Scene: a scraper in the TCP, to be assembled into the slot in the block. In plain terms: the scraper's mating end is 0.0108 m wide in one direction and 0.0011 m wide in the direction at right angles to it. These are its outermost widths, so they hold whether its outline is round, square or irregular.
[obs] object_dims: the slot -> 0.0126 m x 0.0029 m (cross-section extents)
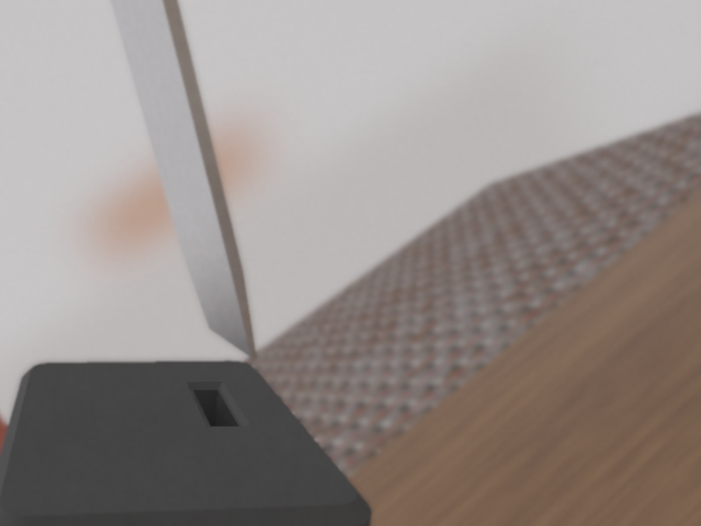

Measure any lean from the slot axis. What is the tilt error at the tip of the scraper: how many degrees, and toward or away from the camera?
12° away from the camera
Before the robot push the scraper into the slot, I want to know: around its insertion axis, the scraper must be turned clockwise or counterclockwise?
Clockwise
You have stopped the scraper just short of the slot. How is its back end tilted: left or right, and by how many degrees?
Left, 16°
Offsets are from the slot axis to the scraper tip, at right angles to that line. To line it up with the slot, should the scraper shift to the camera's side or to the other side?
the other side
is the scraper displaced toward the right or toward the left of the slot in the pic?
toward the right
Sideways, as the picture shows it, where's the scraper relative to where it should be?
Too far right
